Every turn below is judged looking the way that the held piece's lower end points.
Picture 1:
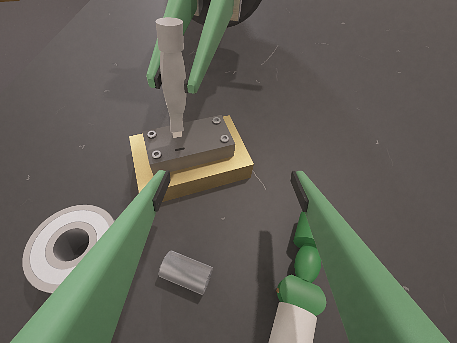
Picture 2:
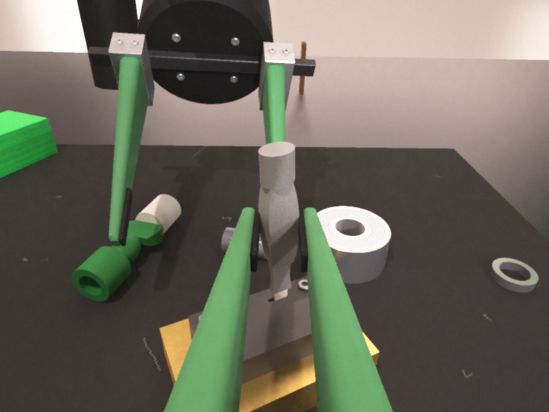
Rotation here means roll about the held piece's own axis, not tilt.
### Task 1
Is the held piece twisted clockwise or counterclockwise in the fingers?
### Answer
counterclockwise
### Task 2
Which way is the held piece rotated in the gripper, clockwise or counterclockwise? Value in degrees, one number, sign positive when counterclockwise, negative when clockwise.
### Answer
26.5
